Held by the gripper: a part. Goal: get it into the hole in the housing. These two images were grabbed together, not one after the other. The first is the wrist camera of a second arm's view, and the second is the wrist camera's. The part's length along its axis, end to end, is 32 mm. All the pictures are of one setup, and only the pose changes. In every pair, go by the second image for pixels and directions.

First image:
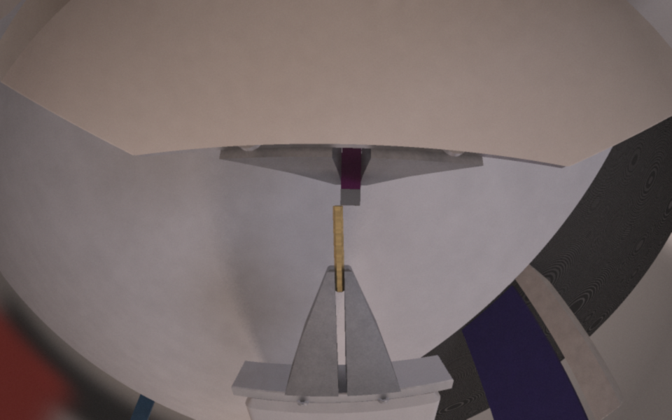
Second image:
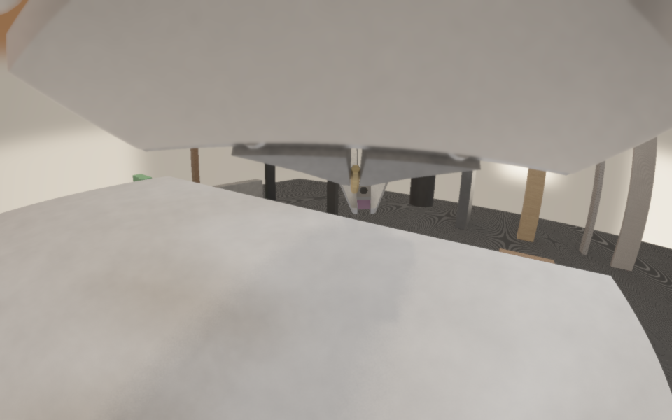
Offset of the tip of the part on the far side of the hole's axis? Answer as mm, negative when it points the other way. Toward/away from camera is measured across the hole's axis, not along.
+0.2
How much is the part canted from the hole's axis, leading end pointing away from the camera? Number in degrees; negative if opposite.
+5
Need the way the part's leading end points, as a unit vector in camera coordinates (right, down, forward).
[0.04, 0.16, 0.99]

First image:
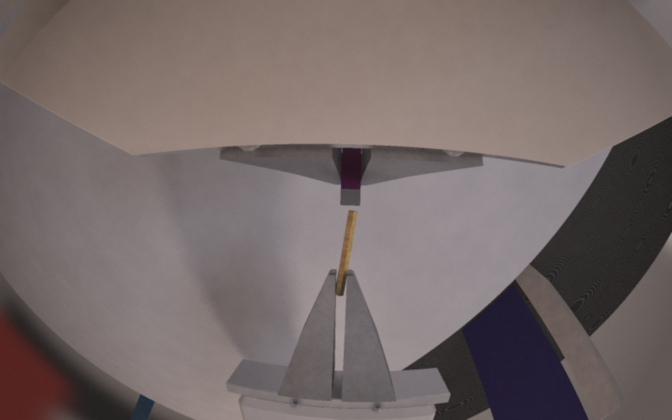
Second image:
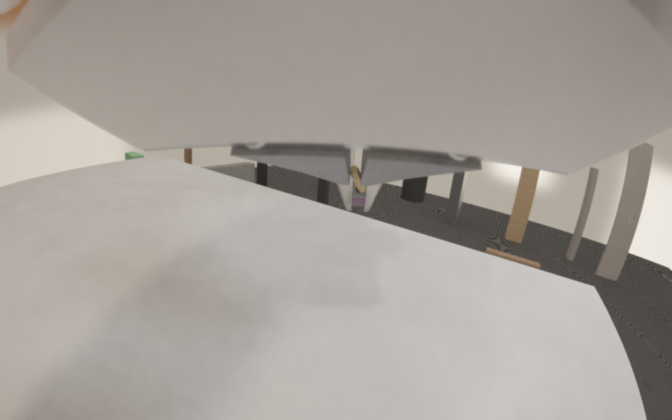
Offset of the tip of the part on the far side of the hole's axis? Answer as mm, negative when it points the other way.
-0.4
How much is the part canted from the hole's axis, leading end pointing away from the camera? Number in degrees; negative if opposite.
+5
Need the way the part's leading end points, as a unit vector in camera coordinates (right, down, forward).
[0.17, 0.13, 0.98]

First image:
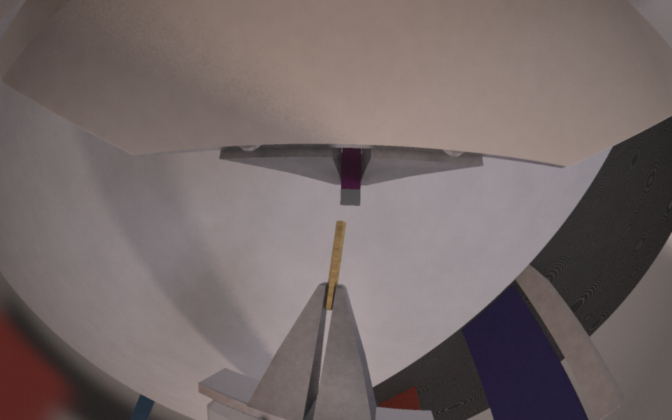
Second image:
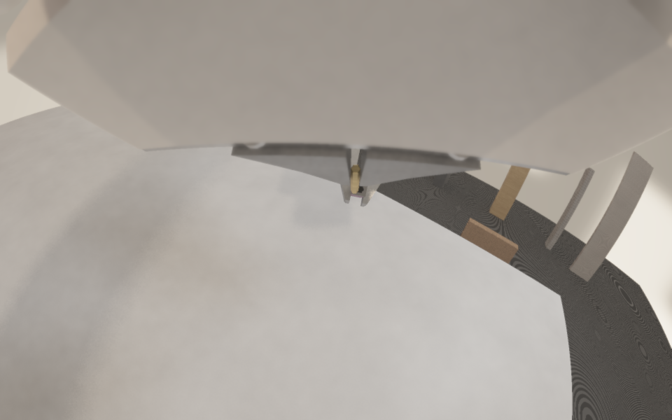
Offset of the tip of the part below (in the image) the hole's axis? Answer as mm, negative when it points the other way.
+0.9
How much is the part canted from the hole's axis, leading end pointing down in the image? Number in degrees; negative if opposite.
+11
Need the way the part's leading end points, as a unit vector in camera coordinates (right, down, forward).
[0.04, 0.16, 0.99]

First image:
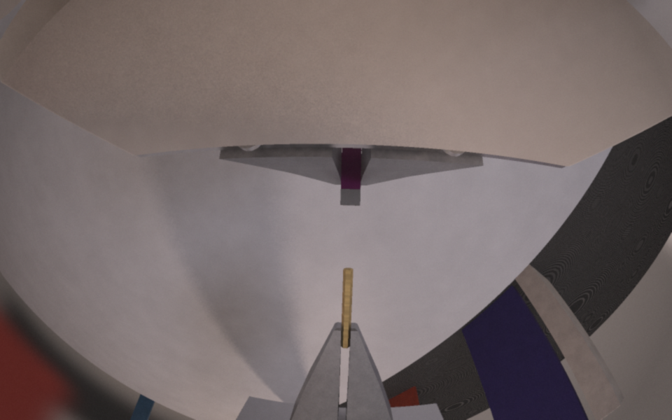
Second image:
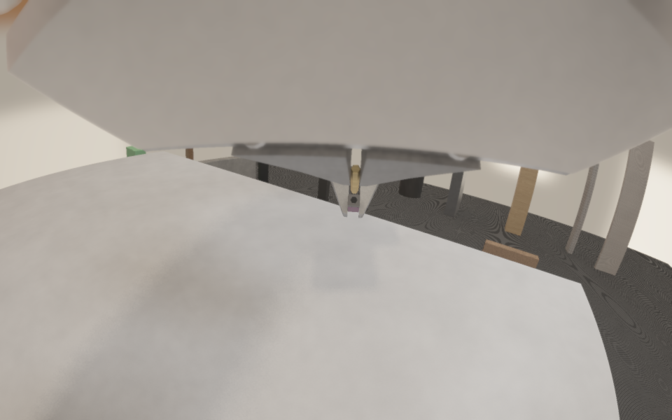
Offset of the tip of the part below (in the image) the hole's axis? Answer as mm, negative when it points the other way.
0.0
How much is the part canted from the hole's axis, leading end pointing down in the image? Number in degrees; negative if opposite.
0
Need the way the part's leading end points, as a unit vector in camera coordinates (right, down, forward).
[0.04, 0.16, 0.99]

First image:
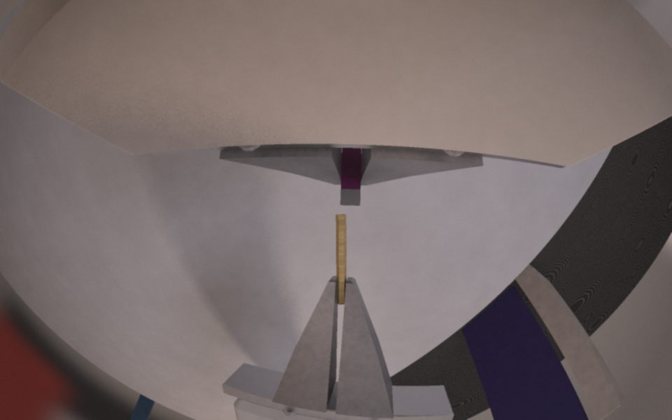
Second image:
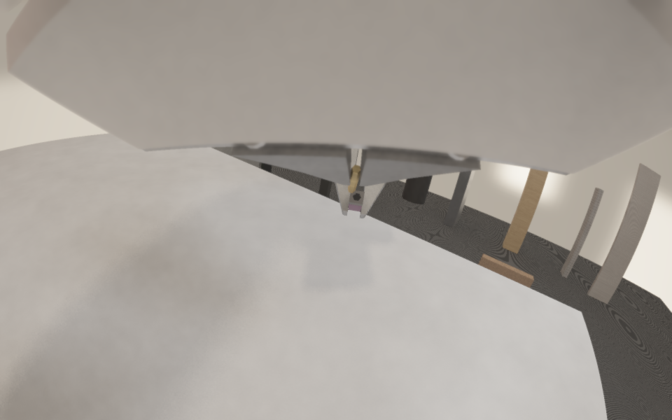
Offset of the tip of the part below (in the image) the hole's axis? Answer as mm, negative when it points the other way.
-2.7
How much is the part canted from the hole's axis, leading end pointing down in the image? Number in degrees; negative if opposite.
0
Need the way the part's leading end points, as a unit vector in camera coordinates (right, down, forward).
[-0.01, 0.15, 0.99]

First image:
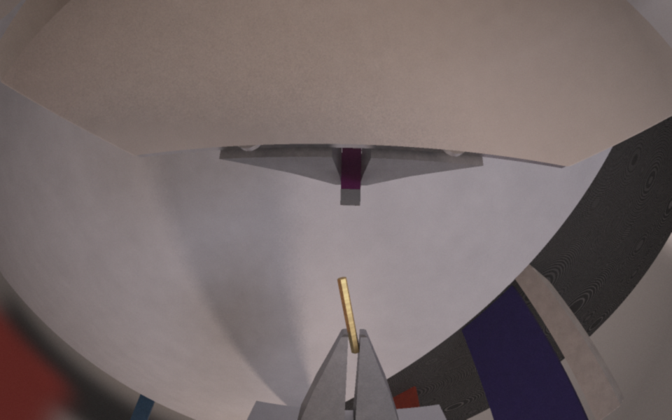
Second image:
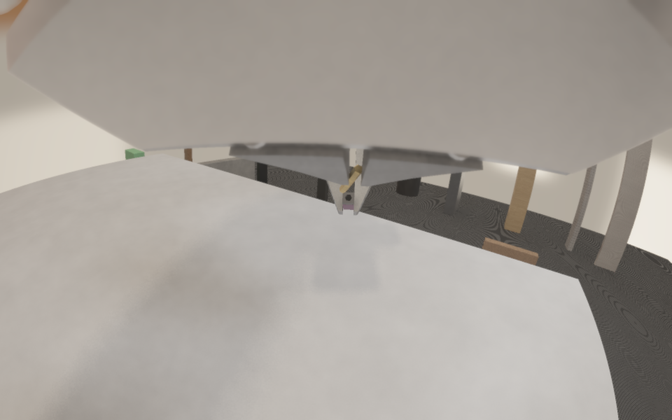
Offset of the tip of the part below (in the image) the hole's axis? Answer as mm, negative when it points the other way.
+1.9
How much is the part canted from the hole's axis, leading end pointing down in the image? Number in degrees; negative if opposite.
0
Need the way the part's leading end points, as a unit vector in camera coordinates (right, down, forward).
[-0.17, 0.15, 0.97]
